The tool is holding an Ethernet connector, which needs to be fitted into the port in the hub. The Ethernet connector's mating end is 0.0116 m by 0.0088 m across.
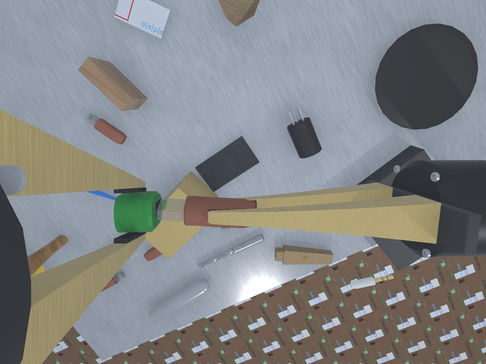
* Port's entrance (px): (158, 206)
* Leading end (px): (159, 208)
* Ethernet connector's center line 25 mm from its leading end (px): (203, 211)
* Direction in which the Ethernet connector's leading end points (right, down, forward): [-1.00, -0.06, -0.05]
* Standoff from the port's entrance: 1.6 mm
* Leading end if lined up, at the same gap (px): (161, 206)
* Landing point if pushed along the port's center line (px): (156, 208)
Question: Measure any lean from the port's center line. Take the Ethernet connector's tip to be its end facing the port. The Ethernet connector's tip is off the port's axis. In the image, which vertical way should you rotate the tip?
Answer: Down
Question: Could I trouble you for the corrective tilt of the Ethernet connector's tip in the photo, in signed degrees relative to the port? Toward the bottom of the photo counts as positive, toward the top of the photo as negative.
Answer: +4°
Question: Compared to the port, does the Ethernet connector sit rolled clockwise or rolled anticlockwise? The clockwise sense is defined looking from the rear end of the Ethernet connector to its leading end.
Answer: Anticlockwise
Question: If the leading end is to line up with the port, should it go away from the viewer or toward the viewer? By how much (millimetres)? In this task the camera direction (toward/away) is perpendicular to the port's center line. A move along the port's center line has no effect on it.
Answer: Can't tell exactly from this view: probably between 5.0 mm toward and 6.0 mm away. I'd look again from closer, or from another side.
